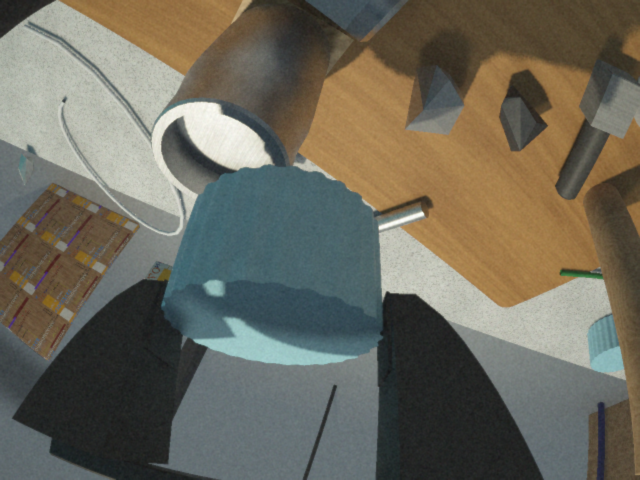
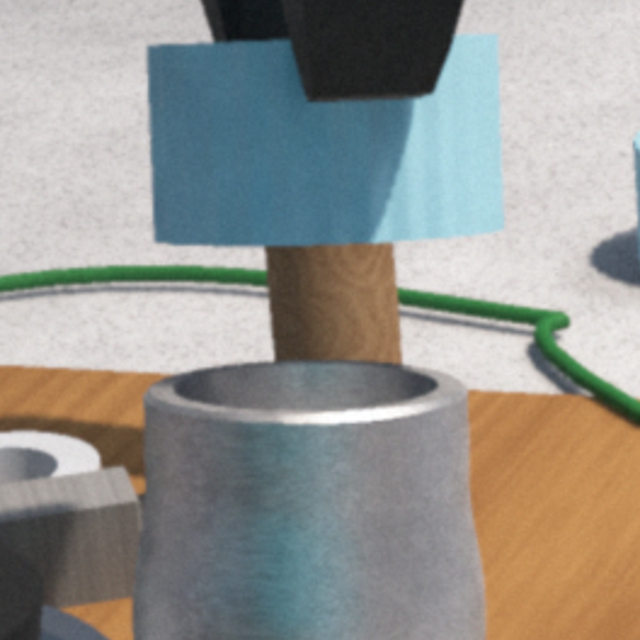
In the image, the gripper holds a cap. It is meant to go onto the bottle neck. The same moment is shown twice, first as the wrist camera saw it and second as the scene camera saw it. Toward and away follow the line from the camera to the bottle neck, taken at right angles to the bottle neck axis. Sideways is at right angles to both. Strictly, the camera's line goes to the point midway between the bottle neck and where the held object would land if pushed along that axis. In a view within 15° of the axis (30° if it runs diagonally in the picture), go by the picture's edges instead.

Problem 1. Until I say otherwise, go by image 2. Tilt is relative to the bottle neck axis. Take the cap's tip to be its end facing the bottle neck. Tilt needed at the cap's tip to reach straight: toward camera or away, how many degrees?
Away, 5°
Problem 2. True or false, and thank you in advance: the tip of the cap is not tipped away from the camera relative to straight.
True
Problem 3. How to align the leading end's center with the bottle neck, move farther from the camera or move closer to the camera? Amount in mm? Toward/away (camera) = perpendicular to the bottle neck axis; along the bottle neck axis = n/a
26.4 mm closer
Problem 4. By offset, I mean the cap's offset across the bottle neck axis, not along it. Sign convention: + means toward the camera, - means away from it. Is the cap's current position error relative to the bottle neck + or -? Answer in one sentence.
The error is -.
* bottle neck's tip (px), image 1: [216, 163]
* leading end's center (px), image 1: [284, 235]
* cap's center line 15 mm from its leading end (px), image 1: [277, 281]
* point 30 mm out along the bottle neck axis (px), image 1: [180, 239]
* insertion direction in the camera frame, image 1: [0.14, -0.81, 0.58]
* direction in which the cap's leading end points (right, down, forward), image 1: [0.06, -0.81, 0.59]
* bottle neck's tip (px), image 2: [305, 386]
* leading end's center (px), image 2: [329, 235]
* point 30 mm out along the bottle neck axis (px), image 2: [302, 182]
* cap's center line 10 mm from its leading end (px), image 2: [327, 169]
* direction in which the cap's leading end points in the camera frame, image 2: [0.03, 1.00, 0.07]
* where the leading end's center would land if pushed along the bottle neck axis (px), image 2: [331, 355]
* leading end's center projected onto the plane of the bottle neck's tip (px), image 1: [296, 188]
